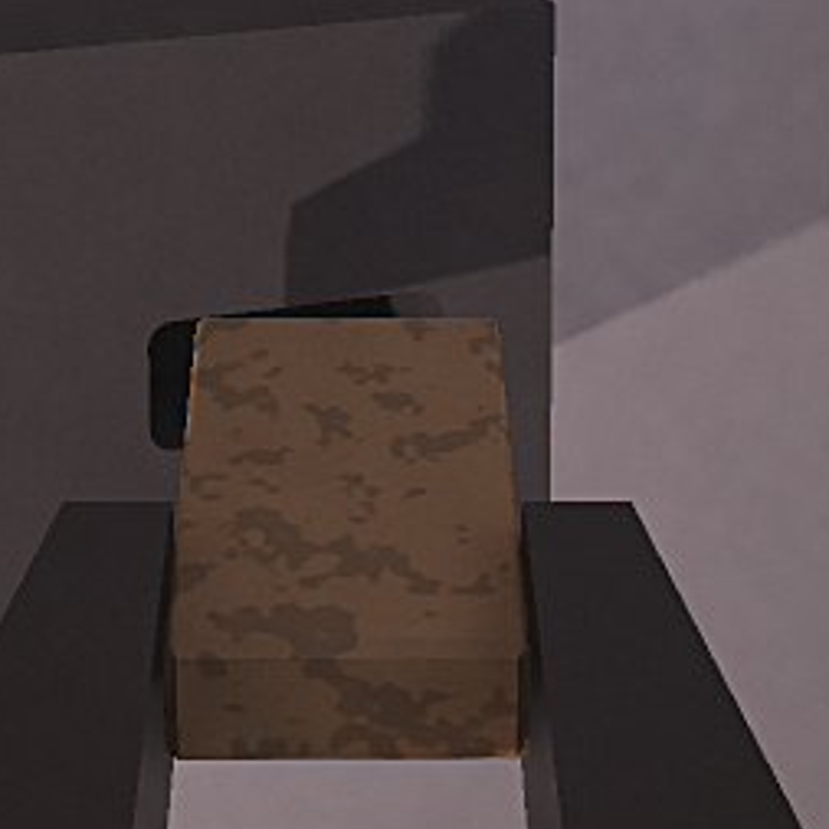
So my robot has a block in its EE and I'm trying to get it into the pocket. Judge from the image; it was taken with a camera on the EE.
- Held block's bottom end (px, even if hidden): (347, 363)
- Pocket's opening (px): (297, 369)
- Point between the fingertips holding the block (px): (347, 602)
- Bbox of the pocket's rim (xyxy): [147, 287, 441, 453]
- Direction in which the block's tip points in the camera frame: [0.00, -0.32, 0.95]
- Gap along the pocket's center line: 12.7 mm
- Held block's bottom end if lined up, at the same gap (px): (347, 432)
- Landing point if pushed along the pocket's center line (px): (297, 304)

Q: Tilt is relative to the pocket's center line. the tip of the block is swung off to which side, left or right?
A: right

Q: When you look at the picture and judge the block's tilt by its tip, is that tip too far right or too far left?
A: The tip is too far right.

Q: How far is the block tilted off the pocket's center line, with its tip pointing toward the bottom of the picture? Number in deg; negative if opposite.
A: -7.3

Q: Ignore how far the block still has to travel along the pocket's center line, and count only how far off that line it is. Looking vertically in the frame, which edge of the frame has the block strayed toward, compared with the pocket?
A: The top edge

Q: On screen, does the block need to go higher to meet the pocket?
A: No
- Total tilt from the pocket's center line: 19.4°
